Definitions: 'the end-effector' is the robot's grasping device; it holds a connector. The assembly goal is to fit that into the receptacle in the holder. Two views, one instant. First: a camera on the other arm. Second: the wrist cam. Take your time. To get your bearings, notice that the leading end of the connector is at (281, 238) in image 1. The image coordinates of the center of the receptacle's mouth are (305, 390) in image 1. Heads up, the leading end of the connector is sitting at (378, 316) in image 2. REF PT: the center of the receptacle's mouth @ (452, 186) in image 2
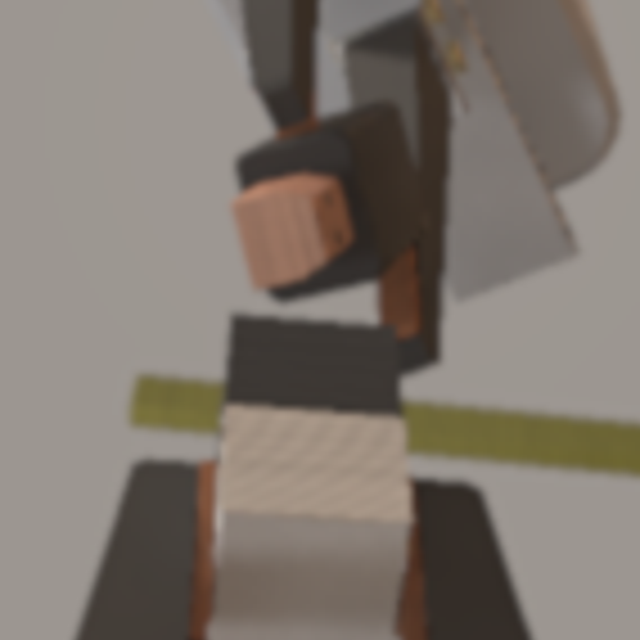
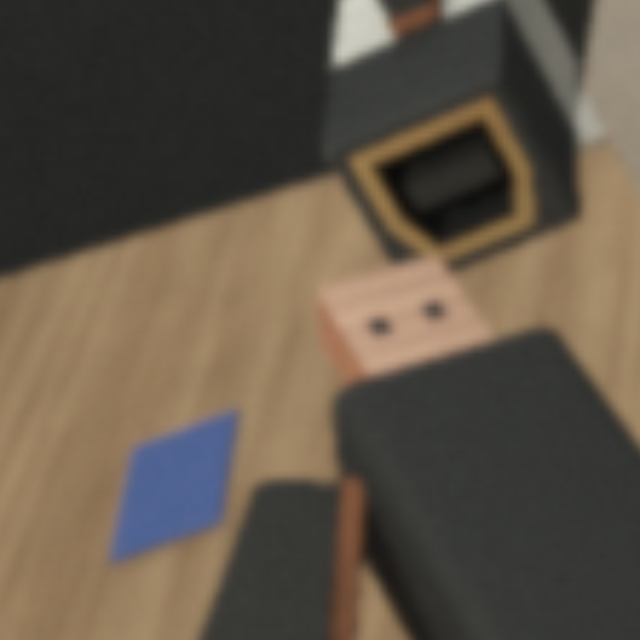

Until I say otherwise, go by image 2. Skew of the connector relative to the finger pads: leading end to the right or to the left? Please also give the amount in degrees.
left, 23 degrees
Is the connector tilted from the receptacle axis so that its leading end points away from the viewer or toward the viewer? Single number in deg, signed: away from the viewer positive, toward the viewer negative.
-2
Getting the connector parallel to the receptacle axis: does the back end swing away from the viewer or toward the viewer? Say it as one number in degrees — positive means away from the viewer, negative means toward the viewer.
-2
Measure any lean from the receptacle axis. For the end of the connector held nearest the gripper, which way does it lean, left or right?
right
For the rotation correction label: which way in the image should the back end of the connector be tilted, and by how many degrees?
Left, 23°
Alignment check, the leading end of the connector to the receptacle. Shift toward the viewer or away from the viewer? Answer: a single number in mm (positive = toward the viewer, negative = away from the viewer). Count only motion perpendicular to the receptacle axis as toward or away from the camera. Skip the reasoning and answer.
-0.3
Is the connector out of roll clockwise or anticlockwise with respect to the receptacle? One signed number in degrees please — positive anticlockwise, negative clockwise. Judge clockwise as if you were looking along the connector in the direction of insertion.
-22
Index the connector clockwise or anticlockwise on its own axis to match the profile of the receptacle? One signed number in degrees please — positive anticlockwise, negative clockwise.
+22
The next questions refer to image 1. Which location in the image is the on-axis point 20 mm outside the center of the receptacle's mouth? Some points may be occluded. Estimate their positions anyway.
(304, 264)
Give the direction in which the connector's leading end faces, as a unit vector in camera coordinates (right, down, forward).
[-0.17, 0.10, -0.98]
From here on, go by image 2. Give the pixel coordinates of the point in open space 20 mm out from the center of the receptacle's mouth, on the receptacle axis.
(445, 341)
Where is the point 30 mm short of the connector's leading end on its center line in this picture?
(569, 613)
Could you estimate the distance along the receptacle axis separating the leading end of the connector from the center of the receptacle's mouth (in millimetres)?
17.9 mm
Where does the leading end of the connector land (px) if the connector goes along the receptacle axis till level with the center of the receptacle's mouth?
(390, 179)
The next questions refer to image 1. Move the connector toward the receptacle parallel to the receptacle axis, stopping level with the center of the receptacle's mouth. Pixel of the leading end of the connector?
(279, 349)
